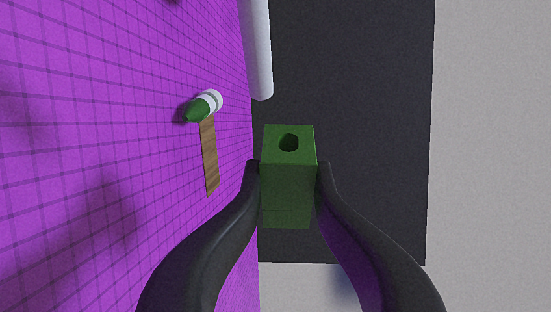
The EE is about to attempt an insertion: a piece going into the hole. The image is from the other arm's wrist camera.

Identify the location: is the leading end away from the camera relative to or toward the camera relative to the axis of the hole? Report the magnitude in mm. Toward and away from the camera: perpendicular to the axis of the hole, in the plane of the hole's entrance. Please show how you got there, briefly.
Leading end at [261, 92], hole at [288, 142]
Gap along the axis ≈ 20.8 mm
Pushed straight in, it lands at [264, 147]
Its miss has a component of 4.8 px toward the camera
Scale that way ≈ 1.83 px/mm
Offset = 4.8 / 1.83 = 2.6 mm
=> Toward, 2.6 mm
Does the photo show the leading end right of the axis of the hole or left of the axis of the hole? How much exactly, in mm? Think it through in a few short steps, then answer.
Leading end at [261, 92], hole at [288, 142]
Gap along the axis ≈ 20.8 mm
Pushed straight in, it lands at [264, 147]
Its miss has a component of 24.4 px left
Scale that way ≈ 2.88 px/mm
Offset = 24.4 / 2.88 = 8.5 mm
=> Left, 8.5 mm
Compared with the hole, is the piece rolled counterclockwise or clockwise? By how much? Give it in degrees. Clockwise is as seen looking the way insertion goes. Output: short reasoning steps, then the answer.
Across its leading end, its midline runs from [252, 92] to [270, 91]
Matched to the hole, that would run from [252, 92] to [270, 92]
So it's rolled about 2° counterclockwise
=> Counterclockwise, 2°
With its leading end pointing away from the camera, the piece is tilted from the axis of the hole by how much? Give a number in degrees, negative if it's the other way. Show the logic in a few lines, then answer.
If it were straight, the piece would be seen about 62° from end-on
It's seen about 59° from end-on
Its back end leans 62 - 59 = 3° toward the camera, so its leading end points away from the camera
=> +3
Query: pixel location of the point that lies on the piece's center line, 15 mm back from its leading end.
[256, 40]
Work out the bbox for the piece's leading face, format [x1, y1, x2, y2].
[251, 84, 271, 100]
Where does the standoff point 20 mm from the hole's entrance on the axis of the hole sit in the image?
[290, 90]
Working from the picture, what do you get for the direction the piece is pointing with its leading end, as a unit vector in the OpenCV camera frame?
[0.04, 0.71, 0.70]
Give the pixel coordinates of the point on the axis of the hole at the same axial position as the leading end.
[290, 87]
